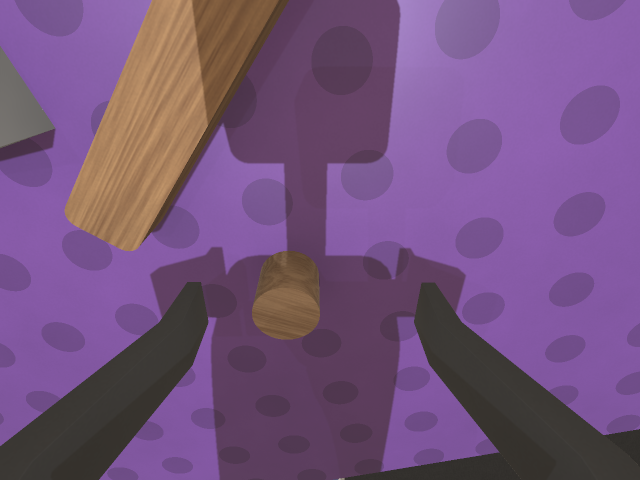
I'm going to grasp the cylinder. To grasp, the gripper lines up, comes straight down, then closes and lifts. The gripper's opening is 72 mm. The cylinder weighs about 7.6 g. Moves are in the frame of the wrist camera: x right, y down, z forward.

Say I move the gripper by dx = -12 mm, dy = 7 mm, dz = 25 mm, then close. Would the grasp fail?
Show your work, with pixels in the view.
Open fingertips: (194, 310) and (370, 310)
Their height above the table: 14 mm
Way in: clear.
The fingers overlap it by 11 mm from their tips.
Width at the pads: 24 mm
Once gripped, the pads press on it head-on.
Weight: about 7.6 g
Center of mass: (288, 293), 6 mm horizontally from the middle of where it's gripped
The pads can hold that.
Answer: No.
